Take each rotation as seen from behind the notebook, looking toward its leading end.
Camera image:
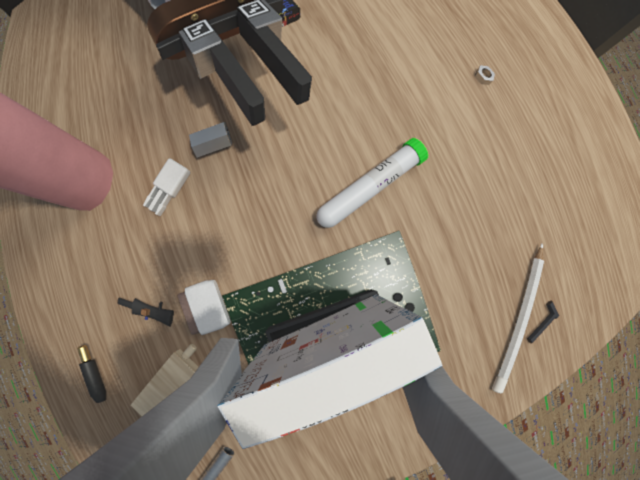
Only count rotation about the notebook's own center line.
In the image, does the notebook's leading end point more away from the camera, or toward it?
away
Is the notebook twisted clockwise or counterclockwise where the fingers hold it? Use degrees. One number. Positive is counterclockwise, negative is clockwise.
+26
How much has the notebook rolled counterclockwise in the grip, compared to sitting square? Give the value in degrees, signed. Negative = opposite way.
+26
